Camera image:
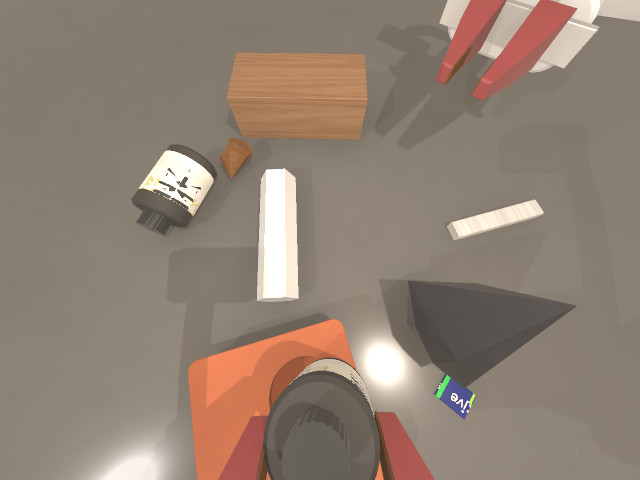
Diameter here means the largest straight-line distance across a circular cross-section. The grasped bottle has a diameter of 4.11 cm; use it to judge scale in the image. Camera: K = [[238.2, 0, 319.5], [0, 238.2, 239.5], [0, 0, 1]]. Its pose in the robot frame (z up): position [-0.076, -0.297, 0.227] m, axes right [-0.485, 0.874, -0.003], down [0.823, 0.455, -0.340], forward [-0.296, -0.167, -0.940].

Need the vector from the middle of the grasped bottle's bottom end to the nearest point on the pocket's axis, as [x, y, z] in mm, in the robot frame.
[7.0, -12.2, 0.0]
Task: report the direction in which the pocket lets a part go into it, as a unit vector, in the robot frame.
[0.00, 0.00, -1.00]
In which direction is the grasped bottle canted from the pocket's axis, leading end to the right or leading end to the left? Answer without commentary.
Right
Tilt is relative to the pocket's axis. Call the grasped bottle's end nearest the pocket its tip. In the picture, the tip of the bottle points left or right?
right
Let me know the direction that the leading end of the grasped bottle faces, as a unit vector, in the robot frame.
[-0.06, 0.09, -0.99]
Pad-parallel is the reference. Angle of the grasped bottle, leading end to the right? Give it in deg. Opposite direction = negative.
6
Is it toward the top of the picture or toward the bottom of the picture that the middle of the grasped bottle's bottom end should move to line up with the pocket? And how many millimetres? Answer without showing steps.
Down, 0.3 mm
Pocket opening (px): (306, 396)
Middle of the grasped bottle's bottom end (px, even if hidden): (330, 397)
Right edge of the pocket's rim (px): (342, 396)
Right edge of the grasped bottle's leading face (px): (364, 398)
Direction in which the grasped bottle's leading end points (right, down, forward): [0.11, 0.33, 0.94]
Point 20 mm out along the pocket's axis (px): (303, 407)
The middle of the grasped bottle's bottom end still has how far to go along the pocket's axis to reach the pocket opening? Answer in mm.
Hard to tell from nearly end-on: probably 0 to 10 mm. A side view would settle it.
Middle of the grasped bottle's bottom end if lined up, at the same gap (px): (305, 398)
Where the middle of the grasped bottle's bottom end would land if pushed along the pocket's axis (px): (330, 395)
